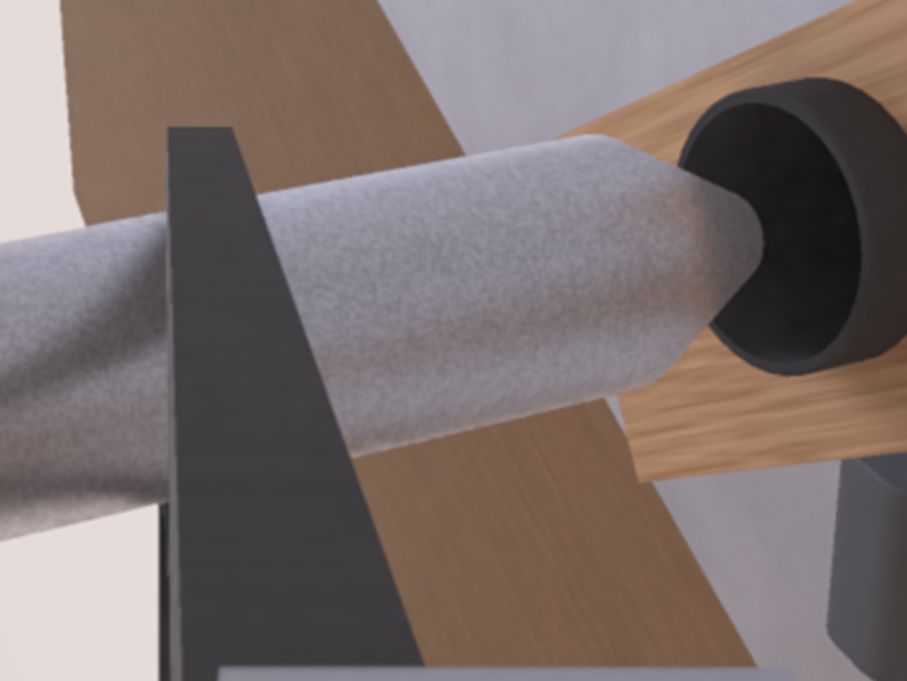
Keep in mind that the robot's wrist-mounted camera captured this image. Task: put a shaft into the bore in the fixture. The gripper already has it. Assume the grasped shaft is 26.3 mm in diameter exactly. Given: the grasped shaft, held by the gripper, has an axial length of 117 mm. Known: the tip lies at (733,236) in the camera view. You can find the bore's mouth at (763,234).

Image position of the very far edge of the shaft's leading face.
(705,242)
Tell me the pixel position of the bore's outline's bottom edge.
(791,363)
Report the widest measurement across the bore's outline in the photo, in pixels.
264 px
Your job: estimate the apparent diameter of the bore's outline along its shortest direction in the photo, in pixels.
178 px
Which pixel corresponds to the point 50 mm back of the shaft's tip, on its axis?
(305,326)
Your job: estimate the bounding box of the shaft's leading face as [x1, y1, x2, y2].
[704, 193, 763, 278]
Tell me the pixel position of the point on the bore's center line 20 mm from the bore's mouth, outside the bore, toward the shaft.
(603,268)
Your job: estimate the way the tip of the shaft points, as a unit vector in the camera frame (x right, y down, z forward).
[0.93, -0.19, 0.32]
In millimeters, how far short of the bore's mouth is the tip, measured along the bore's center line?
4 mm
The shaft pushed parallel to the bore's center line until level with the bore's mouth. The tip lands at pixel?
(761,230)
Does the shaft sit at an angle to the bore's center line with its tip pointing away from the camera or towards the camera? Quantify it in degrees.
0°
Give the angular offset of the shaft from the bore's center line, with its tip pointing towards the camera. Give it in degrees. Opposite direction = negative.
0
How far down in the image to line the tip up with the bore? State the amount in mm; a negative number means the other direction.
0
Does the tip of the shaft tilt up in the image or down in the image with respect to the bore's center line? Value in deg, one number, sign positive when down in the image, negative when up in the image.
0
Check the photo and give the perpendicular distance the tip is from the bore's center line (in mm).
1 mm
